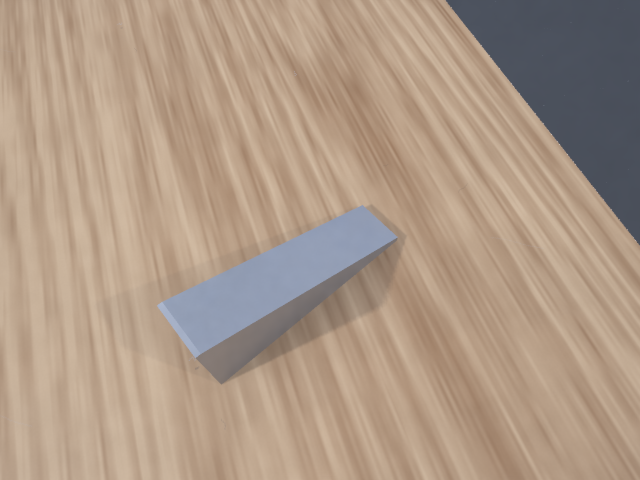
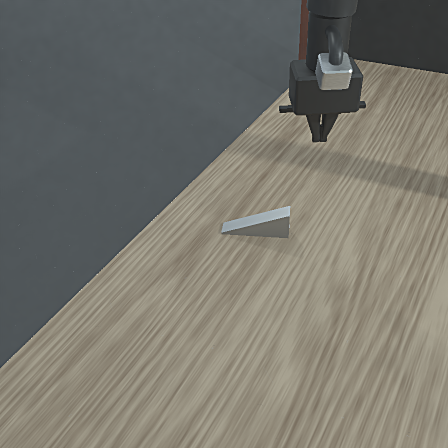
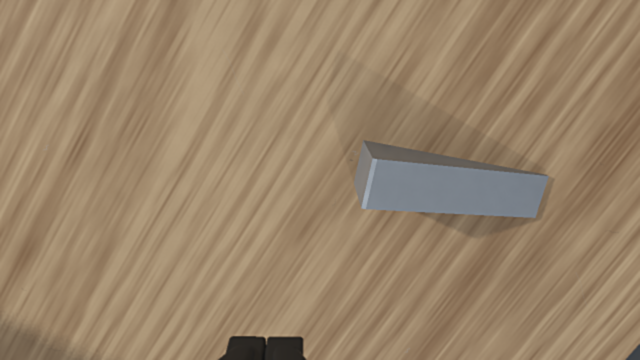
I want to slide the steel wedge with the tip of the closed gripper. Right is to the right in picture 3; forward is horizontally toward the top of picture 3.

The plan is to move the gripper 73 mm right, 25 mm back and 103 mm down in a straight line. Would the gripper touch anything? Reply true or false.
false
